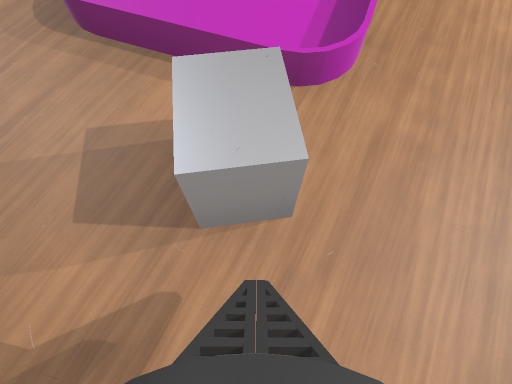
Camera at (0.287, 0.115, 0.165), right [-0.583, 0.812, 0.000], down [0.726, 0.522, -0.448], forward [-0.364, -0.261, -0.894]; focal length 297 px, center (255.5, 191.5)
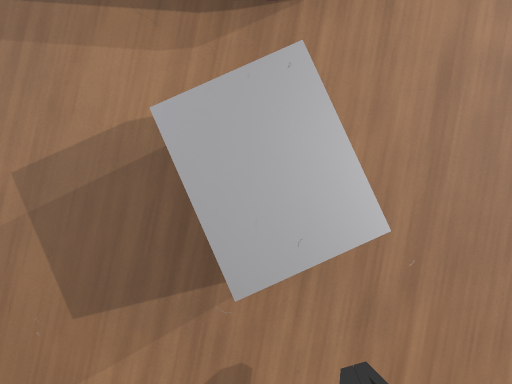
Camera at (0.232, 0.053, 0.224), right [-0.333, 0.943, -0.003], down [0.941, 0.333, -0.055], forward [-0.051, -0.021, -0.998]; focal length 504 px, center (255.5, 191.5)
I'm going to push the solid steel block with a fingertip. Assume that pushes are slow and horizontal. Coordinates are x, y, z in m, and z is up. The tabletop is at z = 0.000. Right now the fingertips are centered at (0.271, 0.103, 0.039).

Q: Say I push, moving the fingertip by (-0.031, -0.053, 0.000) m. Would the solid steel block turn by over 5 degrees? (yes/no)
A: yes
